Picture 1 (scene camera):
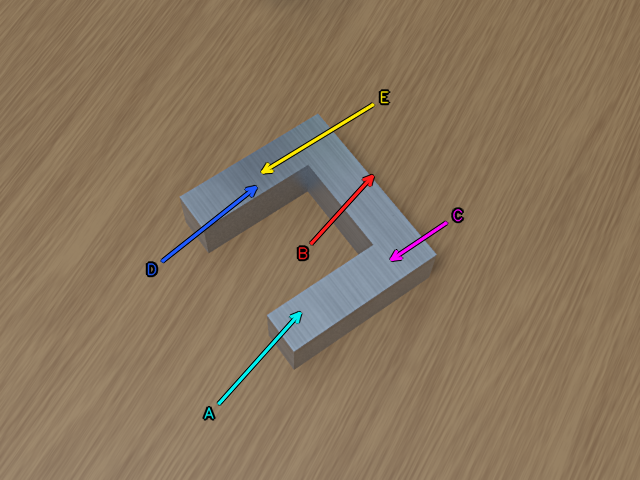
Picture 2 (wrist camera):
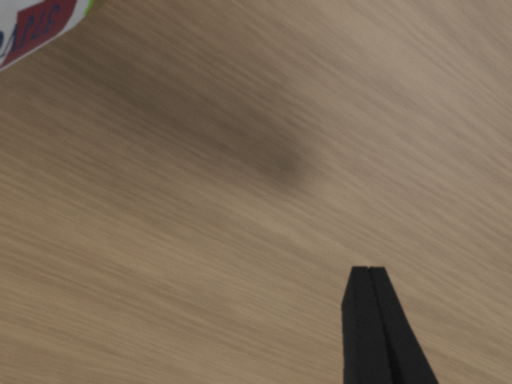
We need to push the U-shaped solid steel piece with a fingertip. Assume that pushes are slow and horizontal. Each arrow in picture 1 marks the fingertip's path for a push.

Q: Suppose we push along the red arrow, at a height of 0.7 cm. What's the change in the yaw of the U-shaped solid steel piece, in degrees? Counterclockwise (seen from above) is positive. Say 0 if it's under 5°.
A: 0
